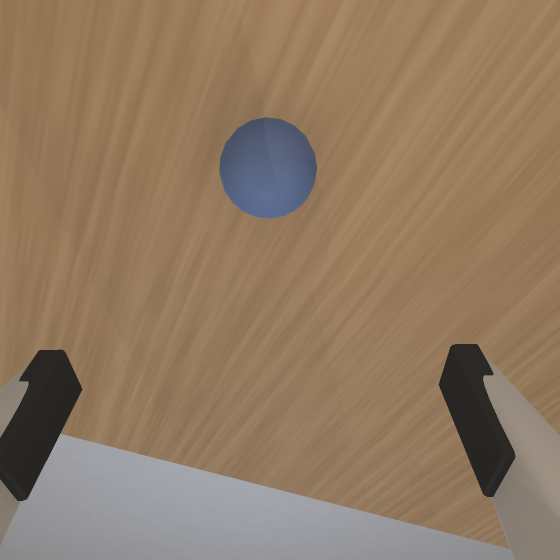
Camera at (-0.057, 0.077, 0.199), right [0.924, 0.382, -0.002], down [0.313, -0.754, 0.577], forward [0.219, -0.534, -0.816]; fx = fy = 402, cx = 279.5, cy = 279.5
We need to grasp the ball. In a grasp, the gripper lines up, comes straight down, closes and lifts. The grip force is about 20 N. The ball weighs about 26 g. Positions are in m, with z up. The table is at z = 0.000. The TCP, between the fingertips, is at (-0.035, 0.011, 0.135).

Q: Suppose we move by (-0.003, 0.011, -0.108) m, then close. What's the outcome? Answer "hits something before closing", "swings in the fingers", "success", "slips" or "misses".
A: success

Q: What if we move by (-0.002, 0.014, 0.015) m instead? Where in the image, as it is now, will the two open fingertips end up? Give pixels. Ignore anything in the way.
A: (36, 381) and (507, 375)

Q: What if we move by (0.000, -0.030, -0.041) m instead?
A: (113, 336) and (354, 332)

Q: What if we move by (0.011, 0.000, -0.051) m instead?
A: (169, 265) and (420, 261)

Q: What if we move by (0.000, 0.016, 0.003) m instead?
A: (78, 331) and (498, 325)

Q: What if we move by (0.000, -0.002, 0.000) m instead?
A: (74, 375) and (438, 370)

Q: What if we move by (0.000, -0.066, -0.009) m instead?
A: (65, 472) and (316, 470)
